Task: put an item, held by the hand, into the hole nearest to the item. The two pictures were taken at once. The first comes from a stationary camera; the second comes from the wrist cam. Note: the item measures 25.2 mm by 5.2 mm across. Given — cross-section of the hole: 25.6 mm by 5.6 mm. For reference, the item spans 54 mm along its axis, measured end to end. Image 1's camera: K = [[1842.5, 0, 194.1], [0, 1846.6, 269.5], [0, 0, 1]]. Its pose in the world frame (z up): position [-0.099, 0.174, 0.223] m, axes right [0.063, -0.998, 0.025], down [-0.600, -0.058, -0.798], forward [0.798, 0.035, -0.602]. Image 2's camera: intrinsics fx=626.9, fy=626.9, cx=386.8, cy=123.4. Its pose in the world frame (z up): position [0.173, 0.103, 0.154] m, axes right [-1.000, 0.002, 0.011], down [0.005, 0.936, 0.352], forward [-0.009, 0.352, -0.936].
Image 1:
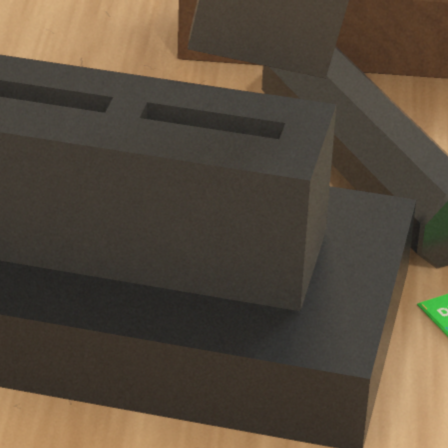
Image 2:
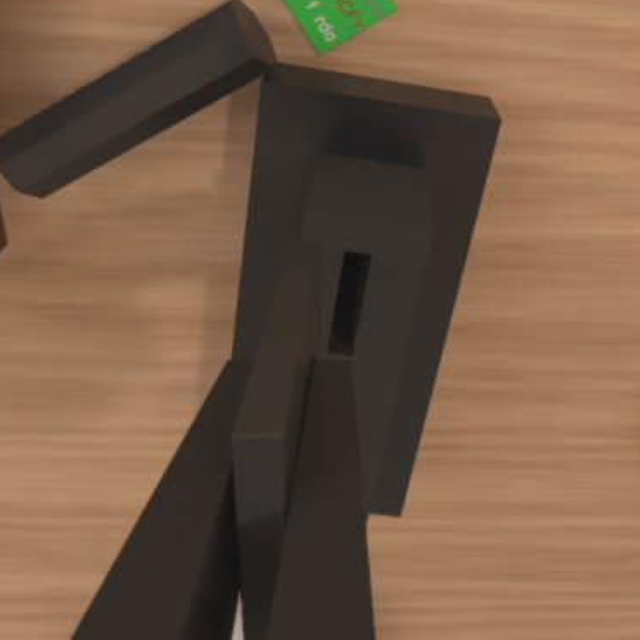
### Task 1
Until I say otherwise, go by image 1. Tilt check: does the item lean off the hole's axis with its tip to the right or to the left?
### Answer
left
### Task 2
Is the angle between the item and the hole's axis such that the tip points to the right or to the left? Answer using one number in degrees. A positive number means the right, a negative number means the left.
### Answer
-10
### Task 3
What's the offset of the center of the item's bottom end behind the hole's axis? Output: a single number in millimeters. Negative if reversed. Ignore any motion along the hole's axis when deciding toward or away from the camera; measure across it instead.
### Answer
7
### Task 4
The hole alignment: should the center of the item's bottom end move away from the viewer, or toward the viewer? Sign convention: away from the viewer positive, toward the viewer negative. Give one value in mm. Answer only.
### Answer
-7
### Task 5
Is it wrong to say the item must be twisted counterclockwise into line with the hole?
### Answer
Yes
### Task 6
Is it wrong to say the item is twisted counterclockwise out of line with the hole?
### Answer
No
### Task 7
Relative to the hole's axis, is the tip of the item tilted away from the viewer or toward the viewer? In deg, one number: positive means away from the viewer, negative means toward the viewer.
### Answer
2
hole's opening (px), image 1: [212, 120]
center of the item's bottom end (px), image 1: [257, 56]
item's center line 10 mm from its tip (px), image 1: [269, 9]
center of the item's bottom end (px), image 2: [307, 304]
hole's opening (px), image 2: [348, 305]
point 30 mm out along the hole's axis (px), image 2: [339, 421]
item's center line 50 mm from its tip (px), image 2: [267, 516]
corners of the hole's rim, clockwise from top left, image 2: [344, 250], [371, 254], [352, 356], [326, 353]
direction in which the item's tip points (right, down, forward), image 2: [-0.04, -0.18, 0.98]
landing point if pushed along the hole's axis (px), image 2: [312, 275]
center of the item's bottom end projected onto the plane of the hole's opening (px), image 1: [254, 101]
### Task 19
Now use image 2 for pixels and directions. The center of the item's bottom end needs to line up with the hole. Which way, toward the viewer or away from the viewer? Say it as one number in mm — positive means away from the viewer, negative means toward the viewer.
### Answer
6
